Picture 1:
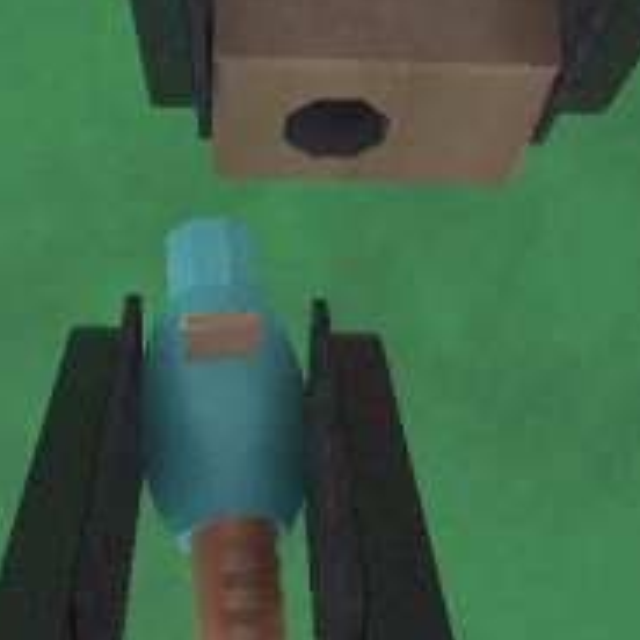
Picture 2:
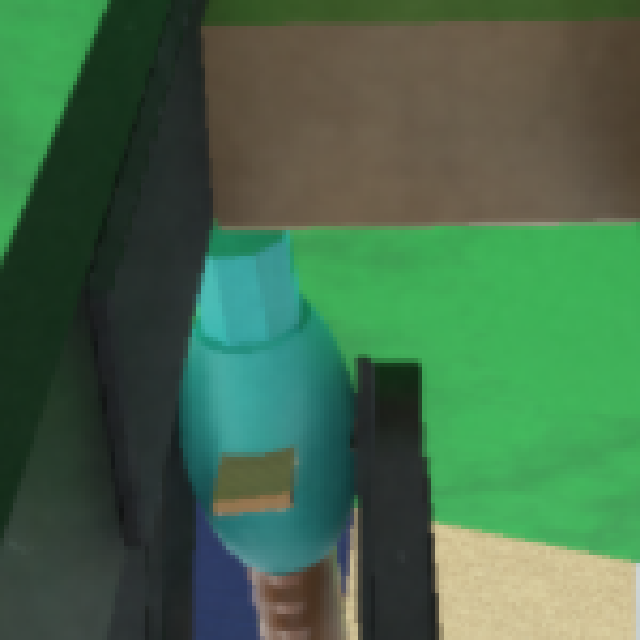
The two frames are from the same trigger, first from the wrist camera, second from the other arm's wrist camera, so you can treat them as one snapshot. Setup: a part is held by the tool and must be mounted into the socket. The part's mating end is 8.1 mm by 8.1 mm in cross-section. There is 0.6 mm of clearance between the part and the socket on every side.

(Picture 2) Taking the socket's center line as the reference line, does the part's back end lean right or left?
right
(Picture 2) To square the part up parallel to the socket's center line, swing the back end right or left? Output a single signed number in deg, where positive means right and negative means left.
-5.5
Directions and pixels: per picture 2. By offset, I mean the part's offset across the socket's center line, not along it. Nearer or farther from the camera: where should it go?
nearer
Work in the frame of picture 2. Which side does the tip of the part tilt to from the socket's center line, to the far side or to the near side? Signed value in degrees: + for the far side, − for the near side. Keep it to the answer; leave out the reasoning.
3.4
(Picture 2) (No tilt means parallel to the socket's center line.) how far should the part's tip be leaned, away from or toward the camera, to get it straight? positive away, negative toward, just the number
-3.4°
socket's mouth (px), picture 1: (335, 130)
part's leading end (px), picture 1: (208, 241)
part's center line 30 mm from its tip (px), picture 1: (233, 540)
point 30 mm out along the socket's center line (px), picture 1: (339, 430)
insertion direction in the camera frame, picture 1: [0.02, -0.94, 0.35]
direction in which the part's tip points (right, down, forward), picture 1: [-0.09, -0.92, 0.39]
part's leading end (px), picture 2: (238, 235)
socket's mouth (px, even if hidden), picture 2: (379, 170)
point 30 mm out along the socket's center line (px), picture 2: (384, 484)
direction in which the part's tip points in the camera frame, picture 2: [-0.10, -0.93, -0.36]
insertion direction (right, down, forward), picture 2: [0.00, -0.91, -0.40]
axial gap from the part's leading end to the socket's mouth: 8.9 mm
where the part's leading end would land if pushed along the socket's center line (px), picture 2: (232, 139)
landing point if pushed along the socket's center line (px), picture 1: (210, 161)
